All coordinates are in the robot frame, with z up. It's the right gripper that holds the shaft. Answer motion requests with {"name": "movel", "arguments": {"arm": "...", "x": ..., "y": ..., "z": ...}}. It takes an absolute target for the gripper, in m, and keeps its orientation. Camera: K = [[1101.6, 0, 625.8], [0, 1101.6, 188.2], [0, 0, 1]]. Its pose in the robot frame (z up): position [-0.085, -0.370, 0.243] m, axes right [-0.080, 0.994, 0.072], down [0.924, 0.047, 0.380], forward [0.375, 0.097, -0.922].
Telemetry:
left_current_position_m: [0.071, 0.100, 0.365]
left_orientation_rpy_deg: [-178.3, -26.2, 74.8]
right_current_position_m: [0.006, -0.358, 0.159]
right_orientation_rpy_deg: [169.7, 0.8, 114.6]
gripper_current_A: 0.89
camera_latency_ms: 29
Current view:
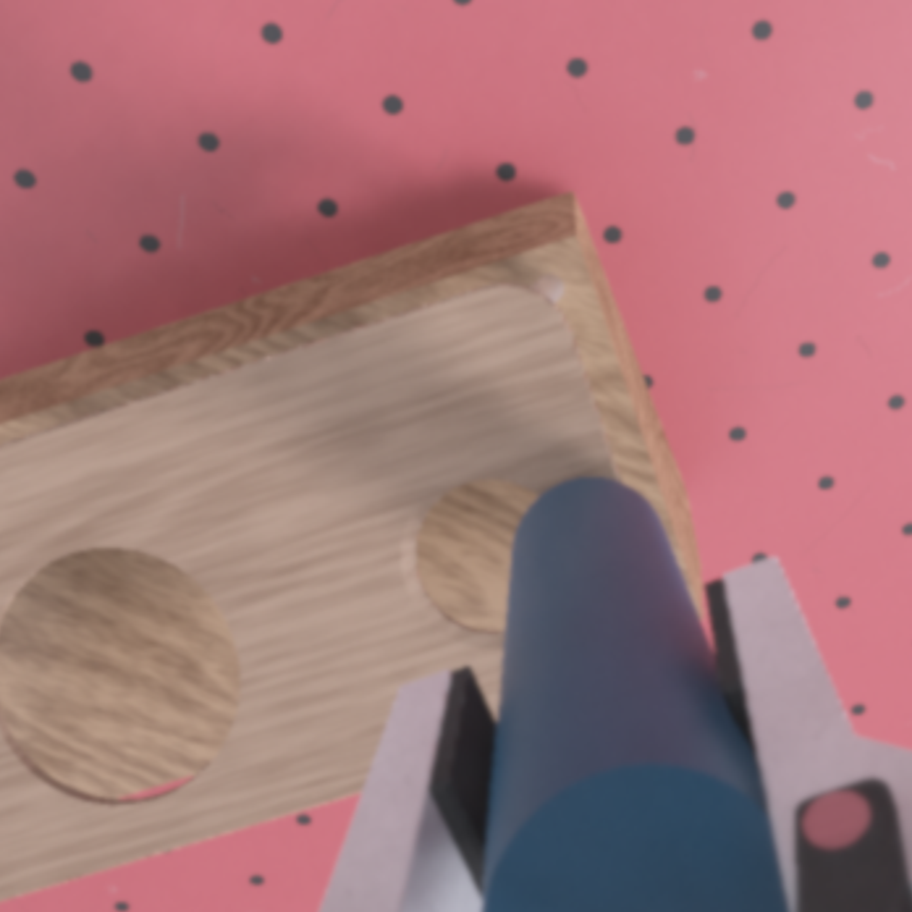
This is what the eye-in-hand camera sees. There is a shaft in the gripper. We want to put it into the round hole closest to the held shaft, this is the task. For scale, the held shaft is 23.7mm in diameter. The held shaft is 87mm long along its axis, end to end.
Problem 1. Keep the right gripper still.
{"name": "movel", "arguments": {"arm": "right", "x": 0.006, "y": -0.358, "z": 0.159}}
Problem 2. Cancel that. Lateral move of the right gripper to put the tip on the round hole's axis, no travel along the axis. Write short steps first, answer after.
Now at [0.006, -0.358, 0.159]
Move by [0.003, -0.015, -0.001]
x: 0.006 + 0.003 = 0.009
y: -0.358 - 0.015 = -0.373
z: 0.159 - 0.001 = 0.158
Final answer: {"name": "movel", "arguments": {"arm": "right", "x": 0.009, "y": -0.373, "z": 0.158}}
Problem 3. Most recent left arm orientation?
[-178.3, -26.2, 74.8]
